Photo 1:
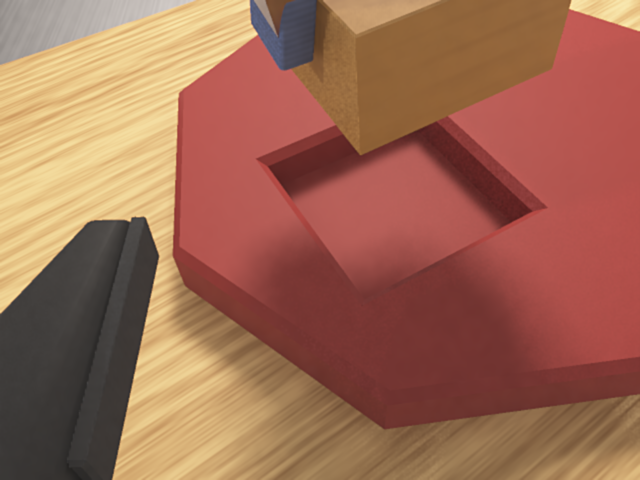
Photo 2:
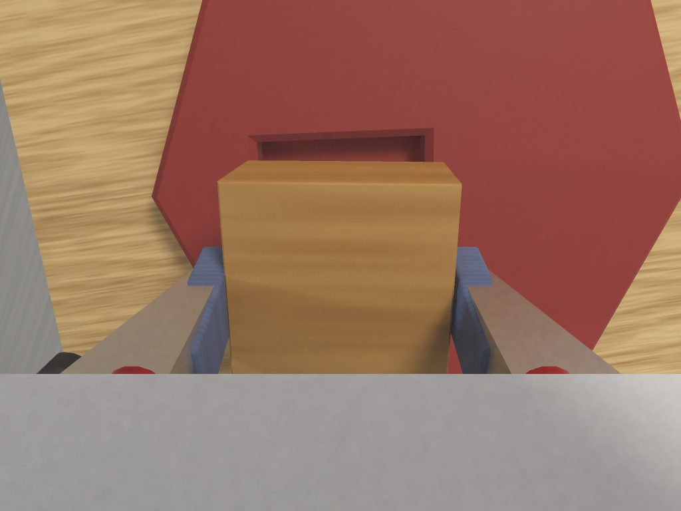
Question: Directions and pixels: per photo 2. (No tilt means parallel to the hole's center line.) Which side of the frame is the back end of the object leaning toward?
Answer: Left
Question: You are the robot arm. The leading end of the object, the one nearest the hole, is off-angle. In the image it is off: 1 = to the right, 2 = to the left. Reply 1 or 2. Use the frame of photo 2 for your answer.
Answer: 1
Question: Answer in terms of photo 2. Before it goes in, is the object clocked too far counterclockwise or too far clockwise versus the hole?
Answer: clockwise
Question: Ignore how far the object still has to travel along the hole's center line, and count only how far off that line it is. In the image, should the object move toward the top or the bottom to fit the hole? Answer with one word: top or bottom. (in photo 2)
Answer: bottom
